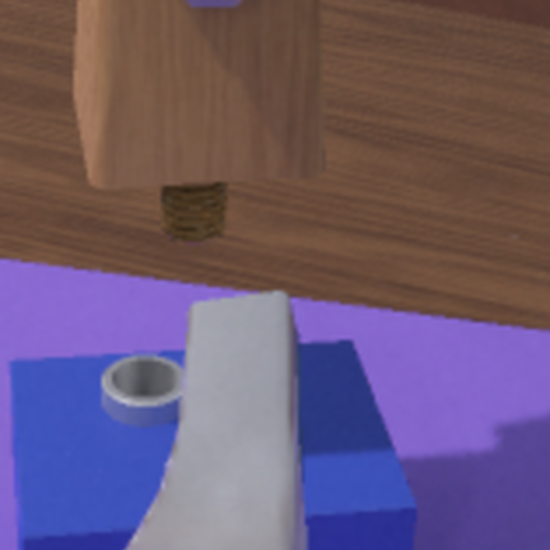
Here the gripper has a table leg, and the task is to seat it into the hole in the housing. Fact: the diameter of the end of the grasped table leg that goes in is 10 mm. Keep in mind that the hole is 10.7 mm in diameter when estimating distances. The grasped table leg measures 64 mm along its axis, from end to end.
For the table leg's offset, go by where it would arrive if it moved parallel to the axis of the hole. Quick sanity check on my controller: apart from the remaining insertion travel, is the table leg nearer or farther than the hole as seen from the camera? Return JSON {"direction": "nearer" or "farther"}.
{"direction": "nearer"}

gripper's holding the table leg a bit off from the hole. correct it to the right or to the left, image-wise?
to the left

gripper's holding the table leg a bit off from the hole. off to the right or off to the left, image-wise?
to the right

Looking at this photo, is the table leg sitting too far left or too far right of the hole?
It's sitting too far right.
